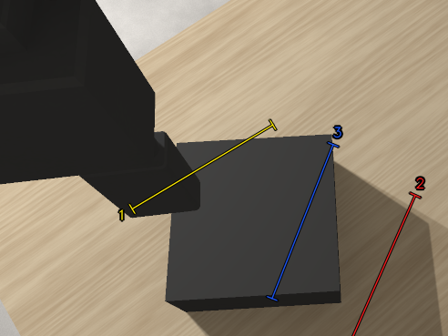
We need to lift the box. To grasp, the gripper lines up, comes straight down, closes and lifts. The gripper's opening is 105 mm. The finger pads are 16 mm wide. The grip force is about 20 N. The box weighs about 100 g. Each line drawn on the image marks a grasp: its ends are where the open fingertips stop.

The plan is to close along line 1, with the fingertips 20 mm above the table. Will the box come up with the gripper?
No.
